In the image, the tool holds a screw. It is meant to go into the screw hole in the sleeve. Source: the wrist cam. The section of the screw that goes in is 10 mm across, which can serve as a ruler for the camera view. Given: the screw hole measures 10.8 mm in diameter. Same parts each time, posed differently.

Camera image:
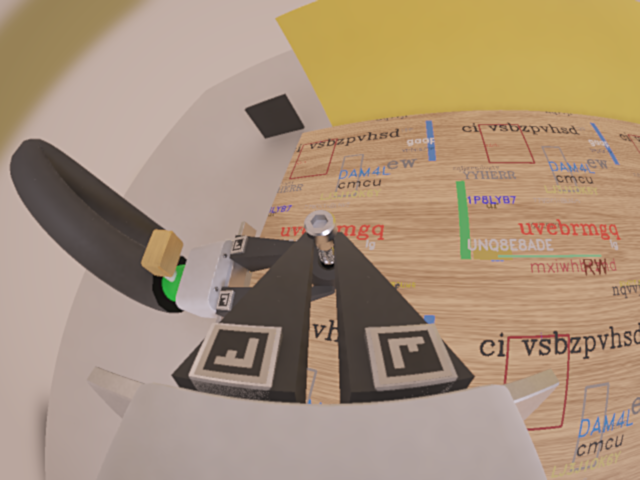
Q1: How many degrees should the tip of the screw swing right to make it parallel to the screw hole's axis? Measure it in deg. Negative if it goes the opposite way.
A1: -9
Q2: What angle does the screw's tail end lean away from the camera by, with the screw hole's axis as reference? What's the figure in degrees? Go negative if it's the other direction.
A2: 1
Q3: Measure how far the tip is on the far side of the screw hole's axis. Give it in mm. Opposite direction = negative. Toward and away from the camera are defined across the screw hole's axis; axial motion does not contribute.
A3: -8.2
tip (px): [328, 256]
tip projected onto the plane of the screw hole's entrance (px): [327, 271]
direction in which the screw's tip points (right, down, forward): [0.15, 0.51, 0.85]

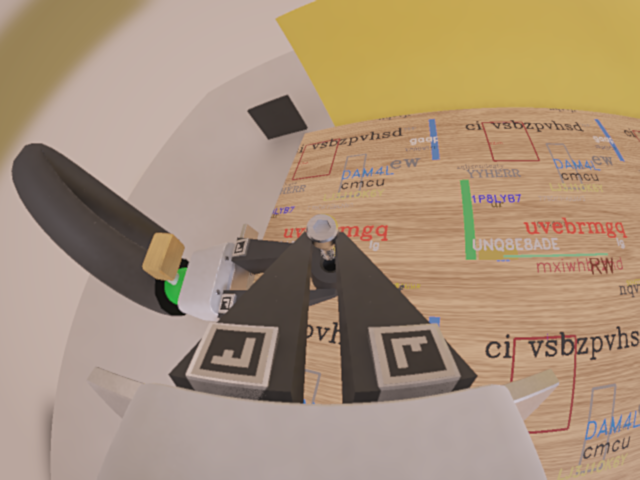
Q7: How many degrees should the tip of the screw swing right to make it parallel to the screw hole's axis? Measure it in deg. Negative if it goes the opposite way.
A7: -6
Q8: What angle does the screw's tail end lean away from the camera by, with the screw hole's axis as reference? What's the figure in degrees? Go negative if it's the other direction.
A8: -9
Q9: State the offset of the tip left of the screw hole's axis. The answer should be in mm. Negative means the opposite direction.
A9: 1.2
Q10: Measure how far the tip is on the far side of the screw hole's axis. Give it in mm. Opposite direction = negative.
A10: -1.8
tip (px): [329, 252]
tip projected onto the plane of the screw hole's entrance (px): [328, 265]
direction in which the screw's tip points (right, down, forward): [0.13, 0.36, 0.92]

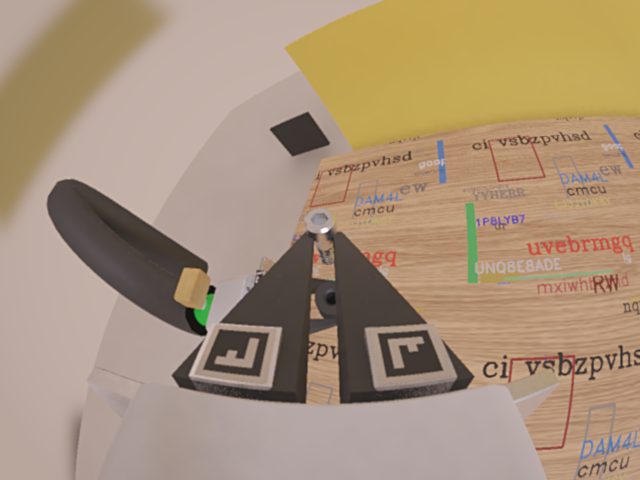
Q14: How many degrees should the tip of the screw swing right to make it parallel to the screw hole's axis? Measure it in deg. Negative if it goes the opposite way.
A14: -1
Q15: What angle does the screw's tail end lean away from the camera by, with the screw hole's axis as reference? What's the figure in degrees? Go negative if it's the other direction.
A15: 3
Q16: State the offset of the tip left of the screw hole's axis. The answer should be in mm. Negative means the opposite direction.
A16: -3.6
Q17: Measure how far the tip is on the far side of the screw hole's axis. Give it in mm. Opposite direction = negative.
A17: 3.0
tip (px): [328, 258]
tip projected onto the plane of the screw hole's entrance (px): [335, 292]
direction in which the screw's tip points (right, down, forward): [0.15, 0.57, 0.81]

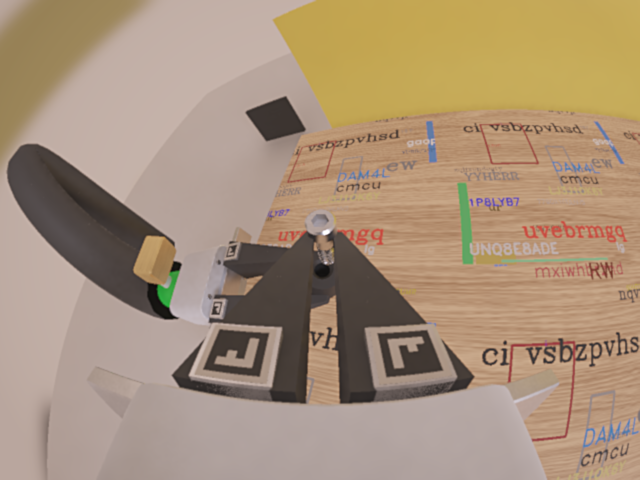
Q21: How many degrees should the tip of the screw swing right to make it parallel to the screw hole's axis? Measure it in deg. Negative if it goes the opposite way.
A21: -7
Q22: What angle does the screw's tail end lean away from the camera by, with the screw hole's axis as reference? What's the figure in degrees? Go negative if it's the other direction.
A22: 2
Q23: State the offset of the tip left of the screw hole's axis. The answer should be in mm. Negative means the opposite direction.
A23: -3.5
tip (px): [328, 257]
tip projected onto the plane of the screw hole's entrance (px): [327, 269]
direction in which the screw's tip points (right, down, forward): [0.13, 0.53, 0.84]
